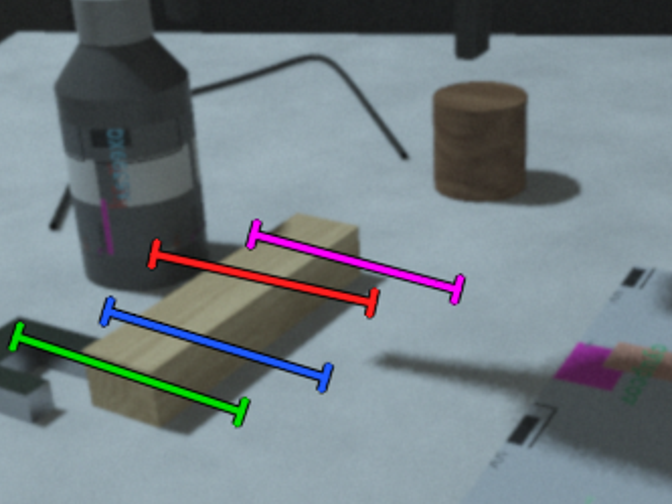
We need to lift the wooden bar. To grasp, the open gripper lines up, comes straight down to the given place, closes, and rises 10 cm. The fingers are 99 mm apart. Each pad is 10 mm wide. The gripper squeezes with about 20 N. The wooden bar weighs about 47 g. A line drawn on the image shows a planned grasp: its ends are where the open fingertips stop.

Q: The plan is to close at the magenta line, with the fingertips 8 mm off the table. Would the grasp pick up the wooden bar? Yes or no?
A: Yes
